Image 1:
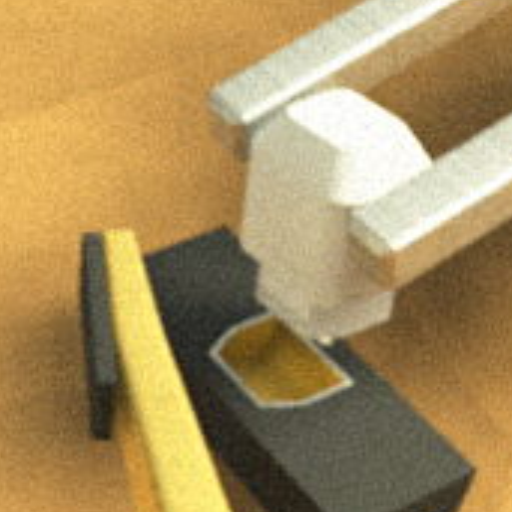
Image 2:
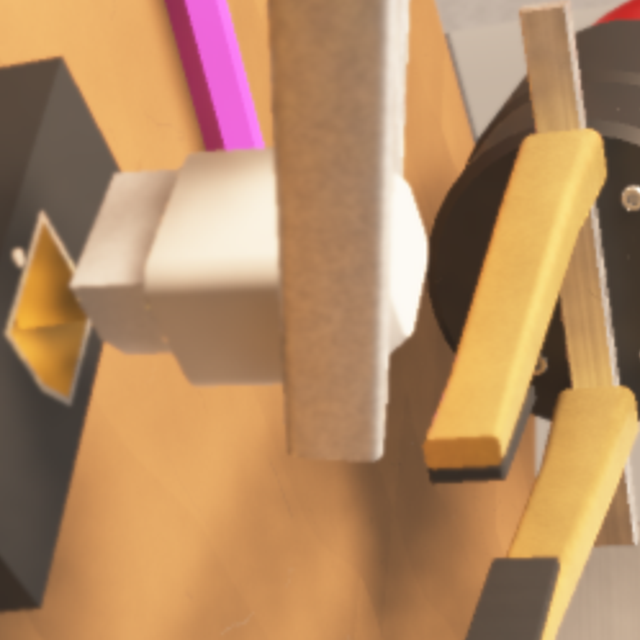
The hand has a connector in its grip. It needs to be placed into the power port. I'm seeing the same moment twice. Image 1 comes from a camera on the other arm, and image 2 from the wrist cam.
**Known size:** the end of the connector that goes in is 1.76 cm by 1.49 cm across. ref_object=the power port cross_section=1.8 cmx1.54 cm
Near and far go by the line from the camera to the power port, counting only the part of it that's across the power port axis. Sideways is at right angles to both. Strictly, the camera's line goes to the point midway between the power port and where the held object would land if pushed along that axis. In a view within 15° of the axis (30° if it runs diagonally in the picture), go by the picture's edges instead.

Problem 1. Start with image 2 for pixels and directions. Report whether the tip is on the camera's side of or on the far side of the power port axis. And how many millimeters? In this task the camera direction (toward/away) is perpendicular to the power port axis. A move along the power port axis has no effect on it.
Camera's side, 4 mm
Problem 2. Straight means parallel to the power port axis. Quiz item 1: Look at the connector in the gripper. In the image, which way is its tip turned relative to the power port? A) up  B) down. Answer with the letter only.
A
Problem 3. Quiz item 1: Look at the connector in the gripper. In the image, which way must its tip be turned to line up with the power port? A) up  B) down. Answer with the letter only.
B
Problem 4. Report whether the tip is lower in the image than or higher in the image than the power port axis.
Higher
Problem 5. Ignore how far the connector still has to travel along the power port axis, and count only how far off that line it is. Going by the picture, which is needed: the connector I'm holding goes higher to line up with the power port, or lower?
lower
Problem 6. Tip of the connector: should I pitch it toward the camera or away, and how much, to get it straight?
Toward, 4.3°
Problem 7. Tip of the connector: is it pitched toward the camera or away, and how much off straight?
Away, 4.3°
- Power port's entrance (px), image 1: [275, 362]
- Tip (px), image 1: [316, 304]
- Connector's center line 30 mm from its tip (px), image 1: [341, 147]
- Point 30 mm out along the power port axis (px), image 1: [311, 225]
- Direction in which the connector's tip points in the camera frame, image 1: [0.03, 0.78, 0.63]
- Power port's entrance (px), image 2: [53, 317]
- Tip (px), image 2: [115, 272]
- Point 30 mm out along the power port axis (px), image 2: [292, 284]
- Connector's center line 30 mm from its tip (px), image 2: [363, 260]
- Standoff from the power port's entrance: 10 mm
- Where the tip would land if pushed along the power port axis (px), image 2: [32, 284]
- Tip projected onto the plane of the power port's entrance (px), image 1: [303, 349]
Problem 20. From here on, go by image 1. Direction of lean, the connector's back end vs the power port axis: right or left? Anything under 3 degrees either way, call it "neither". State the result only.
Left
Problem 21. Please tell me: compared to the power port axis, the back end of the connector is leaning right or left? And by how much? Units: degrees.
Left, 5.2 degrees
